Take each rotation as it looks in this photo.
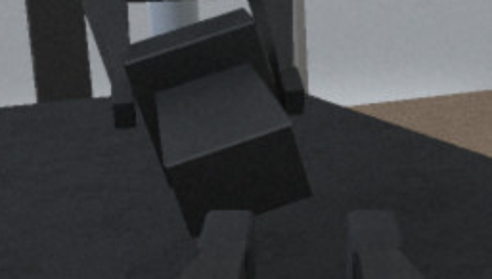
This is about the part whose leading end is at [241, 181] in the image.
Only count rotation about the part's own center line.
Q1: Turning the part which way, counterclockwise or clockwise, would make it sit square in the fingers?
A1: Clockwise
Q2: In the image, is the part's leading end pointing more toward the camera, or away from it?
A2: Toward
